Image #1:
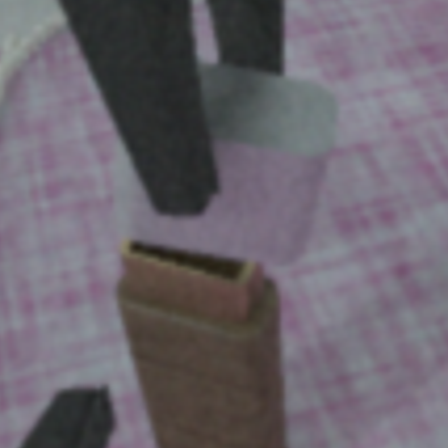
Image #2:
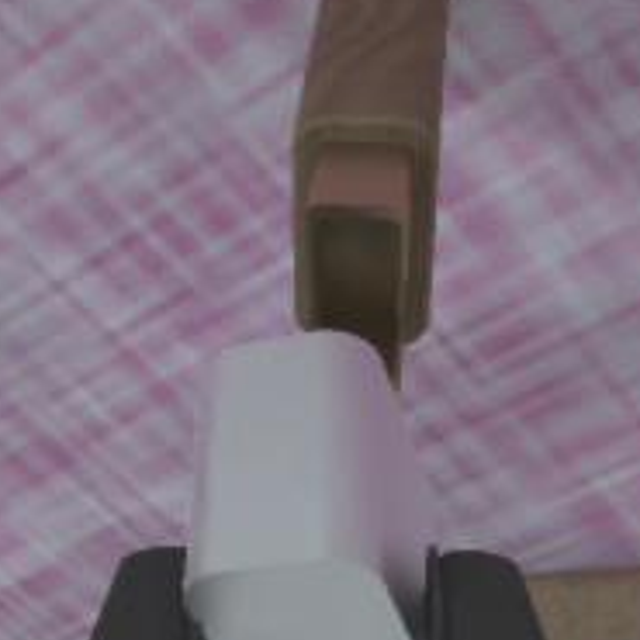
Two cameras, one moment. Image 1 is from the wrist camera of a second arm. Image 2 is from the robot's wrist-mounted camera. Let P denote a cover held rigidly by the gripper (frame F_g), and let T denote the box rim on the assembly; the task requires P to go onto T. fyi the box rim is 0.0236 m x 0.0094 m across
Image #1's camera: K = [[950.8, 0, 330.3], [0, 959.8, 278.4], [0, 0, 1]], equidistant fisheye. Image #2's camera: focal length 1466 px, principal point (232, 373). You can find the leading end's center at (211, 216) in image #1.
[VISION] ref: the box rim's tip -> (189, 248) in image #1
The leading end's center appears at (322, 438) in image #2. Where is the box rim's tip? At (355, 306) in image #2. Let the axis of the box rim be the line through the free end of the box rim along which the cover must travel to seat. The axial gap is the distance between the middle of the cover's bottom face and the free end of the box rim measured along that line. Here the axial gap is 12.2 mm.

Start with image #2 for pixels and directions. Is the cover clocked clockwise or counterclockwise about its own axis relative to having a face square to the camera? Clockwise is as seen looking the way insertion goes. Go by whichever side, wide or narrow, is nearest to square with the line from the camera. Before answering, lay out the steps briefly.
Across its leading end, its midline runs from (240, 450) to (407, 424)
Square to the camera, that would run from (235, 436) to (409, 439)
So it's rolled about 16° counterclockwise
So: counterclockwise
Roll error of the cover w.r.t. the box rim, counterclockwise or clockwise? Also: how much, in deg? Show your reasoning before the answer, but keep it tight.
Across its leading end, its midline runs from (240, 450) to (407, 424)
Matched to the box rim, that would run from (236, 437) to (409, 438)
So it's rolled about 15° counterclockwise
So: 15° counterclockwise
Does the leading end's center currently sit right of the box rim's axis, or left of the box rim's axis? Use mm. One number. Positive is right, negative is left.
-1.6
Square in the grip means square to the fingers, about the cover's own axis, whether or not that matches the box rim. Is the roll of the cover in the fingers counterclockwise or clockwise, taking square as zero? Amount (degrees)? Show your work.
Across its leading end, its midline runs from (240, 450) to (407, 424)
Square in the fingers, that would run from (235, 437) to (409, 438)
So it's rolled about 15° counterclockwise
So: 15° counterclockwise
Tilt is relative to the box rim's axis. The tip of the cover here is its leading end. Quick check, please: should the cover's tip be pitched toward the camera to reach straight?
No
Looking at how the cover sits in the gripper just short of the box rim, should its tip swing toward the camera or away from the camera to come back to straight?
Its tip should swing 10° away from the camera.
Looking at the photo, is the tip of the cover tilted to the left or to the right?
To the left.
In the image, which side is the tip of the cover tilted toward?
Left
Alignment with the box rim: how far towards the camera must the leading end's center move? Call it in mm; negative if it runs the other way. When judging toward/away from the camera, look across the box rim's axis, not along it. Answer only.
6.3
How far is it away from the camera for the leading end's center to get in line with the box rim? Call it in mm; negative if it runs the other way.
-6.3
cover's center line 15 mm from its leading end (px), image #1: (223, 144)
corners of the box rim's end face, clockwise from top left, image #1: (139, 213), (264, 245), (243, 286), (115, 251)
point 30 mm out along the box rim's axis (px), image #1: (169, 112)
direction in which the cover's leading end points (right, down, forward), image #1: [-0.20, 0.64, 0.75]
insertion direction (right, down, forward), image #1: [-0.01, 0.64, 0.77]
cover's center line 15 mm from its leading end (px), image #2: (320, 576)
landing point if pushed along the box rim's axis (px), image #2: (333, 354)
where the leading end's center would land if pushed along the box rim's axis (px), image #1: (218, 266)
